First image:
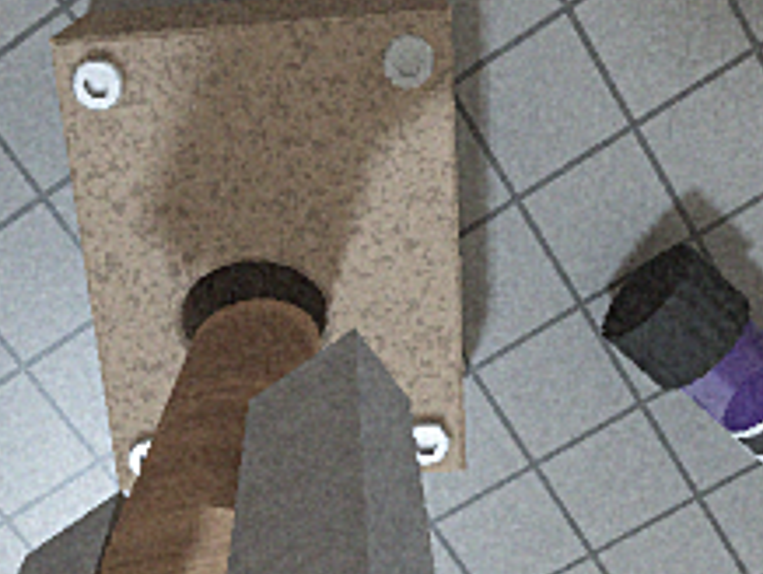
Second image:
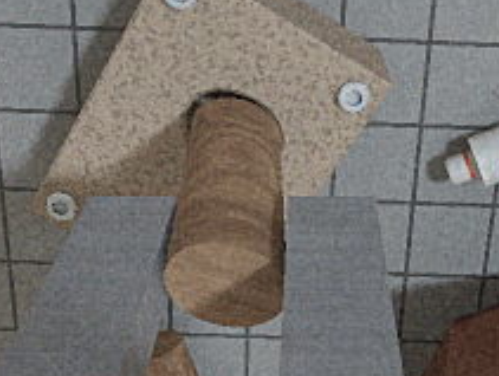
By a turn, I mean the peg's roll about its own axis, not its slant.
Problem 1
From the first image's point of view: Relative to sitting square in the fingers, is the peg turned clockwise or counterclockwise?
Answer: Clockwise
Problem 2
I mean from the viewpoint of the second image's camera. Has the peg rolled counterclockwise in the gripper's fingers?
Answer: No
